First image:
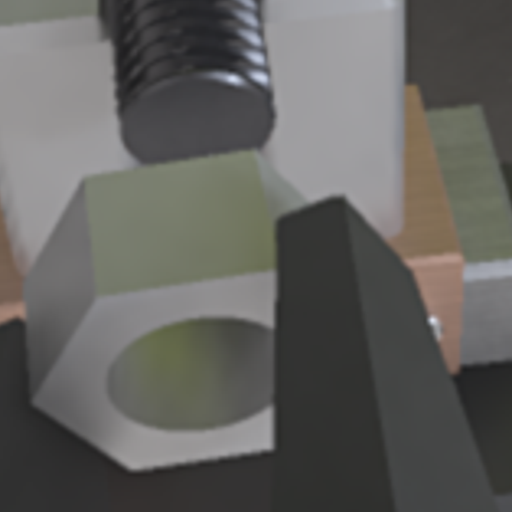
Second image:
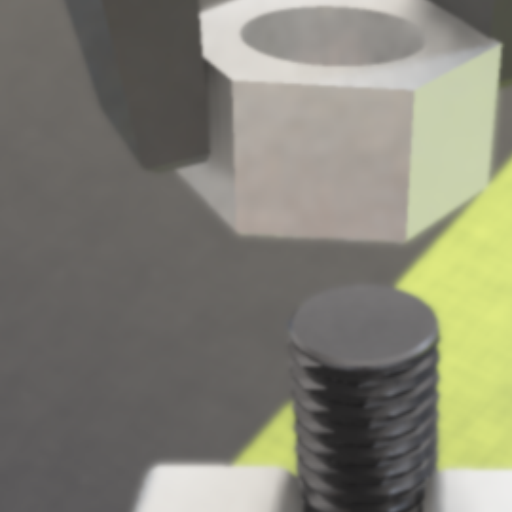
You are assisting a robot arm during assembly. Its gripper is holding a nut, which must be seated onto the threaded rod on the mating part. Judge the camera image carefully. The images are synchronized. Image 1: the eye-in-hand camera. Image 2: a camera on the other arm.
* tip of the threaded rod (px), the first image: x=197, y=129
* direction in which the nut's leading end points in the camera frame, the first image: [-0.10, -0.72, 0.68]
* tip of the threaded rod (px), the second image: x=363, y=320
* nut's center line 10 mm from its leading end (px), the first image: x=201, y=374
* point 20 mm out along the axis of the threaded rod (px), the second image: x=357, y=60
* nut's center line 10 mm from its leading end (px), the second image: x=333, y=37
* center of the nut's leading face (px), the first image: x=181, y=254
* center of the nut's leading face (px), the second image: x=331, y=181
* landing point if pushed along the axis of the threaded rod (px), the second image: x=336, y=319

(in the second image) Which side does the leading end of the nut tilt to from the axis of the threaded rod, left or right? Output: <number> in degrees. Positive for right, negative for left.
-3

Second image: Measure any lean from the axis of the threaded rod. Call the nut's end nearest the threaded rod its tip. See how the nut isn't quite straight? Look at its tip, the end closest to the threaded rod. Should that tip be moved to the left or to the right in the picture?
Right
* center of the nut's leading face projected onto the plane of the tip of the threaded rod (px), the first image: x=169, y=131

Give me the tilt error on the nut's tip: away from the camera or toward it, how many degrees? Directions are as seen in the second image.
Toward the camera, 3°

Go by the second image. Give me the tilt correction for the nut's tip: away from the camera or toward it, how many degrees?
Away from the camera, 3°
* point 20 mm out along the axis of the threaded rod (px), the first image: x=224, y=362
